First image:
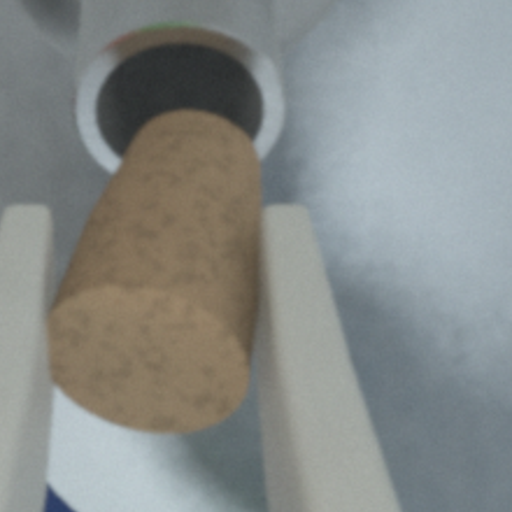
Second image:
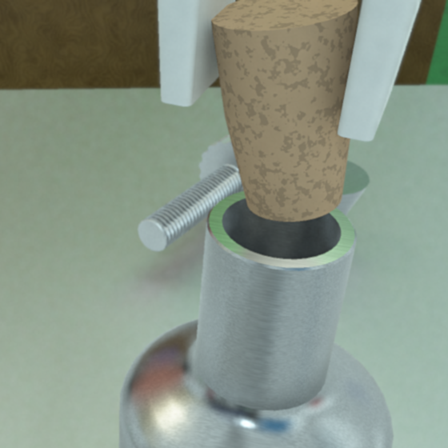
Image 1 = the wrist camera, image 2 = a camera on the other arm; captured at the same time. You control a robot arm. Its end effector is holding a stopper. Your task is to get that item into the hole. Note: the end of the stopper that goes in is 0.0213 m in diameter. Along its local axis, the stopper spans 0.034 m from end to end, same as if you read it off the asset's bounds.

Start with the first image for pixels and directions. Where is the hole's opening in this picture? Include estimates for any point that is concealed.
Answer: (179, 113)
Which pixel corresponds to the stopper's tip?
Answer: (195, 163)
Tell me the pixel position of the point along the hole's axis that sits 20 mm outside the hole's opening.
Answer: (182, 215)
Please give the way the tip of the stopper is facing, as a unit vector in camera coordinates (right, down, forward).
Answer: [0.19, -0.60, 0.78]
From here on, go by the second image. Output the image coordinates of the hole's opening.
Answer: (281, 225)
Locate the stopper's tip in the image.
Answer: (293, 198)
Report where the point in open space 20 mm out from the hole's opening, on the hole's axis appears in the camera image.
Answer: (295, 128)
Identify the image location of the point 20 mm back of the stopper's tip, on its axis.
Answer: (287, 92)
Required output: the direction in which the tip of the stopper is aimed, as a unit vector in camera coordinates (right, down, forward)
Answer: [0.16, 0.86, 0.49]
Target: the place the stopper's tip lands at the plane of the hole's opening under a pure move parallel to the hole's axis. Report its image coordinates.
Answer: (288, 233)
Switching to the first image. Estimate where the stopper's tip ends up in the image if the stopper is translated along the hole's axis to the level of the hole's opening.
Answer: (193, 126)
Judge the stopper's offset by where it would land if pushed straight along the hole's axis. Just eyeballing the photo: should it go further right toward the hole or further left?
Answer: It should go further left.
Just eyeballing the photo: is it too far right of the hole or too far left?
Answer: It's too far right.
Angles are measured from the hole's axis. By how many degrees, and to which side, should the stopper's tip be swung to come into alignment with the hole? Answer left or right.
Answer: 10.8 degrees, left
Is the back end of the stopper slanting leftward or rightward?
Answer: It slants leftward.
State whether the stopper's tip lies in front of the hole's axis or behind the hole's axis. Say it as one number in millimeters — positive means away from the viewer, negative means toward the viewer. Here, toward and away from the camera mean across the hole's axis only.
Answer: 2.3
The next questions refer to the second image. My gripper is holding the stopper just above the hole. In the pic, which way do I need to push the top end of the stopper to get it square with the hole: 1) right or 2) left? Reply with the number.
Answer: 1
